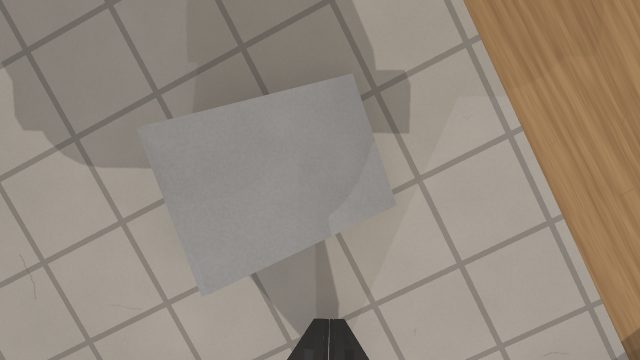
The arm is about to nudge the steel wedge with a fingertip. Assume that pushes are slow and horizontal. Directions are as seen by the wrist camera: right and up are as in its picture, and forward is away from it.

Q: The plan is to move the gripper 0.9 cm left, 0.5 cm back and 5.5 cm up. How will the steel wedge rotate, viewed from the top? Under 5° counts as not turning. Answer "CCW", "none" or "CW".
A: CCW
